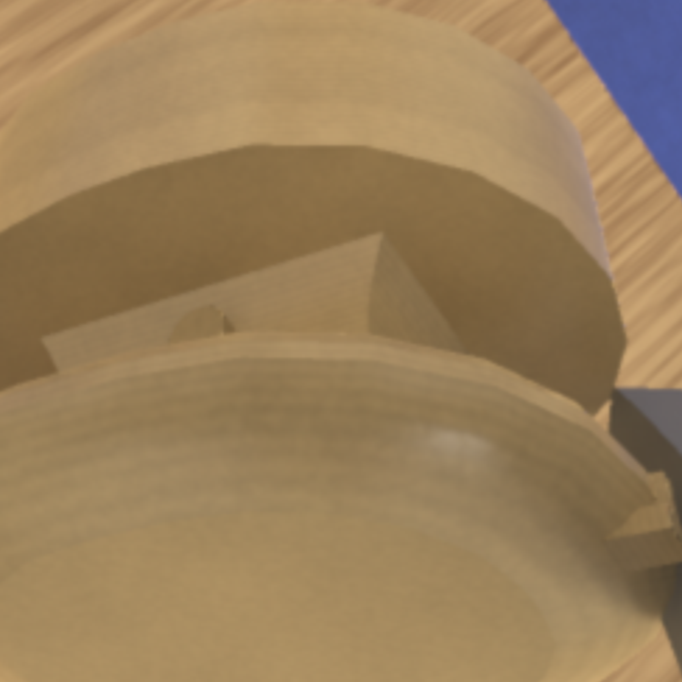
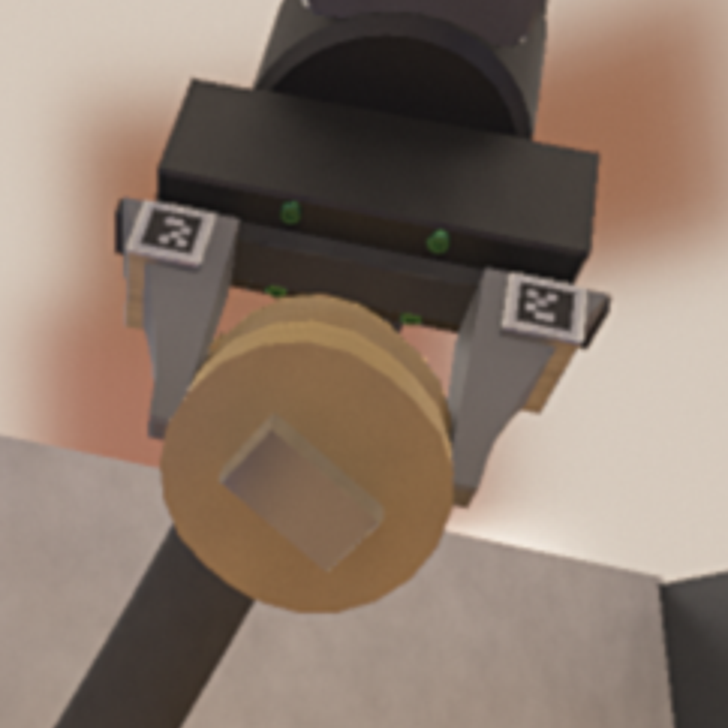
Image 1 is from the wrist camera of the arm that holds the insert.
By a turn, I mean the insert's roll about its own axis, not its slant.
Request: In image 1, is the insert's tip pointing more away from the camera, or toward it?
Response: away

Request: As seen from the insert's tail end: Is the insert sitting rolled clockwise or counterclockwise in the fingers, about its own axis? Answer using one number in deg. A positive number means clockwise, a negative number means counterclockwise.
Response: -29

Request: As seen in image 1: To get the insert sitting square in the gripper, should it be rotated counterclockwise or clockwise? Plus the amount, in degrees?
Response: clockwise, 29°

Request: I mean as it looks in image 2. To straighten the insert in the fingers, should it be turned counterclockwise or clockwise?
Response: counterclockwise
